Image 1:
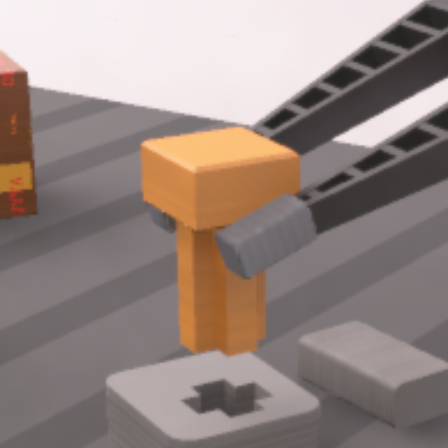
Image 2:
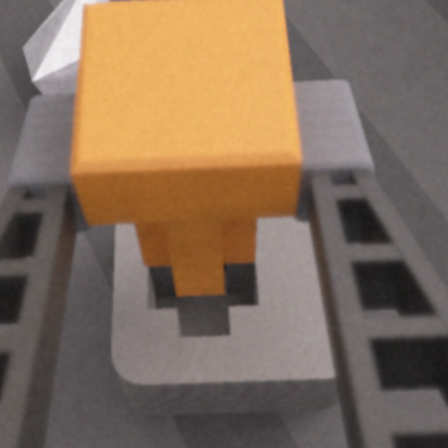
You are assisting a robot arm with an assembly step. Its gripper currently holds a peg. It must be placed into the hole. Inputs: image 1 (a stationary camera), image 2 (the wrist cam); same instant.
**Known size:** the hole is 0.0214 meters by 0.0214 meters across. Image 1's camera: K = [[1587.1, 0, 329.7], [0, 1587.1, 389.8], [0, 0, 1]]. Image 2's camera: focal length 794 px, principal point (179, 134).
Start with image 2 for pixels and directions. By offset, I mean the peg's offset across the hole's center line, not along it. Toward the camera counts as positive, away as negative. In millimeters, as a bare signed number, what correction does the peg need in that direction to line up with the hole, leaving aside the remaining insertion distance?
0.8
